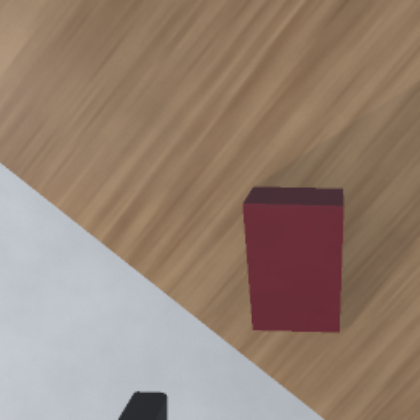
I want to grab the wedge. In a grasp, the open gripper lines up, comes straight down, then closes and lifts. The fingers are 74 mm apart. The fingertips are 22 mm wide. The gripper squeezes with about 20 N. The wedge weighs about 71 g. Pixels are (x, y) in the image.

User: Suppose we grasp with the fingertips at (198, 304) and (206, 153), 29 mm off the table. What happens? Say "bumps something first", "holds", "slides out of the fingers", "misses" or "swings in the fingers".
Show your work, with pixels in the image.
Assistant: Way in: clear.
Between the pads: nothing. They close 9 mm to the side of it.
Answer: misses
